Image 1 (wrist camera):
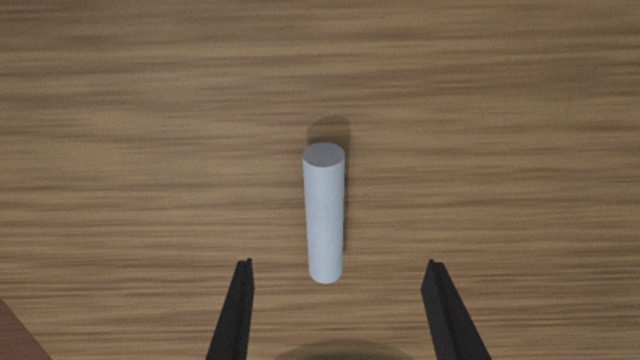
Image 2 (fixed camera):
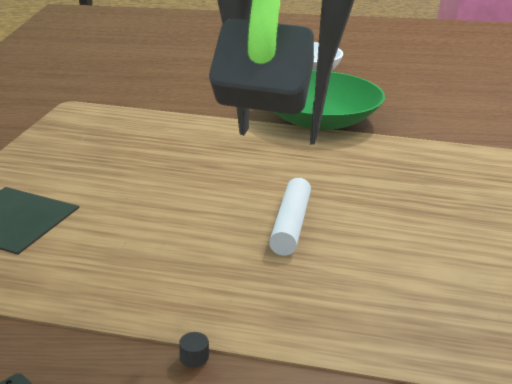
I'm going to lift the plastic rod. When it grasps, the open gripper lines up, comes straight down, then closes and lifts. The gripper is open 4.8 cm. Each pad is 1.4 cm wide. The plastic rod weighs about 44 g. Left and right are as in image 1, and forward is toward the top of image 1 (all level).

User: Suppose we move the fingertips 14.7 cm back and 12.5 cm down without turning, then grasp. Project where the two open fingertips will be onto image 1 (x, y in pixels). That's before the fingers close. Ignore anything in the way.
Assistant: [291, 261] and [358, 261]

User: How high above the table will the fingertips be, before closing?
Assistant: 1.3 cm

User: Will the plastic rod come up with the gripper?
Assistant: Yes

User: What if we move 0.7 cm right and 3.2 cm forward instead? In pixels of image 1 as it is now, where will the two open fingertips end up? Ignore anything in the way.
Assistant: [271, 184] and [477, 186]

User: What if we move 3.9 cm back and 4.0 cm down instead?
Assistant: [272, 254] and [389, 255]

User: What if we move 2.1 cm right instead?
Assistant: [330, 272] and [499, 273]

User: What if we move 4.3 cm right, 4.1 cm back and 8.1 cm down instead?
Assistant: [368, 189] and [465, 191]
